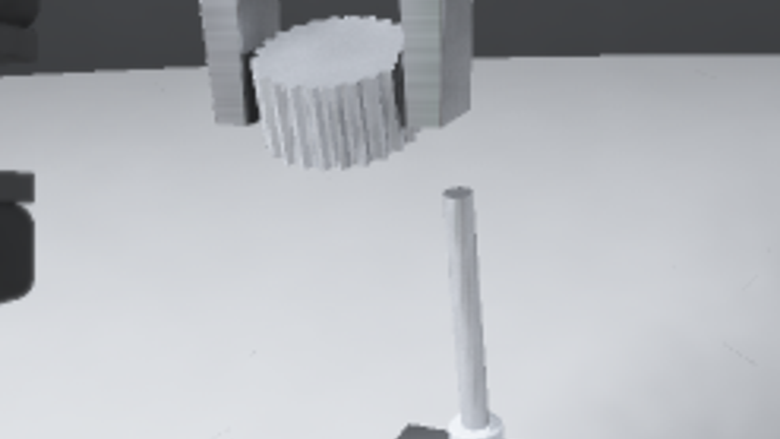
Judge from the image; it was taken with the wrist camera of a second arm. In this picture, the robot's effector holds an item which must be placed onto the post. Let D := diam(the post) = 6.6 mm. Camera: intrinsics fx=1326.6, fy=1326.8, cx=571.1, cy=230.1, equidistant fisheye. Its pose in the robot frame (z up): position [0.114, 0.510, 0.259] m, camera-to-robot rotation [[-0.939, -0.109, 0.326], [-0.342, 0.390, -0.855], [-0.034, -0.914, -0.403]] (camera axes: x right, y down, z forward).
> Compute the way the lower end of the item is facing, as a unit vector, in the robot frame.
[0.05, -0.16, -0.99]
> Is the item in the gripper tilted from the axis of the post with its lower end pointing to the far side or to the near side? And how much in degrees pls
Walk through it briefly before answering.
If it were straight, the item would be seen about 71° from end-on
It's seen about 62° from end-on
Its top leans 71 - 62 = 9° to the near side, so its lower end points to the far side
Answer: far side, 9°
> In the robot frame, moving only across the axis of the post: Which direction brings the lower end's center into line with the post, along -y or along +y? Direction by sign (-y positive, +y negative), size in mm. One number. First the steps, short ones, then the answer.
Move right ≈ 23.6 mm, along [-0.88, -0.48, 0.00]
Move to the far side ≈ -14.2 mm, along [0.48, -0.88, 0.00]
y: 23.6 × -0.48 + -14.2 × -0.88 = 1.2 mm
Answer: -1.2
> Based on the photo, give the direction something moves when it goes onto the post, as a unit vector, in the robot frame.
[0.00, 0.00, -1.00]
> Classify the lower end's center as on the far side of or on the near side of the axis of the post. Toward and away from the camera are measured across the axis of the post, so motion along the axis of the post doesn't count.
far side
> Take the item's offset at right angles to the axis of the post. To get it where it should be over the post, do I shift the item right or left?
right
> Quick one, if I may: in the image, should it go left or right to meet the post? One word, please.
right
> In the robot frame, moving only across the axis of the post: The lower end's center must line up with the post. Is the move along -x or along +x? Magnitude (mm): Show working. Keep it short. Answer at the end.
Move right ≈ 23.6 mm, along [-0.88, -0.48, 0.00]
Move to the far side ≈ -14.2 mm, along [0.48, -0.88, 0.00]
x: 23.6 × -0.88 + -14.2 × 0.48 = -27.6 mm
Answer: -x, 27.6 mm
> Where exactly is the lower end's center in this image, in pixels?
[344, 129]
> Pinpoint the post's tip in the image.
[457, 192]
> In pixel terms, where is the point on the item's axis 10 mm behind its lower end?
[338, 89]
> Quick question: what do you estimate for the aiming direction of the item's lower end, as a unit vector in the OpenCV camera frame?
[0.04, 0.83, 0.55]
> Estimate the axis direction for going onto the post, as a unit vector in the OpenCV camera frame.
[0.03, 0.91, 0.40]
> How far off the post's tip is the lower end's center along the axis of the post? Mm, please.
11.8 mm
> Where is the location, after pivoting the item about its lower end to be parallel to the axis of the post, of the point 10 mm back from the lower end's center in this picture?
[339, 86]
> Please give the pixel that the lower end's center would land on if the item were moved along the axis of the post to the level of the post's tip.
[349, 178]
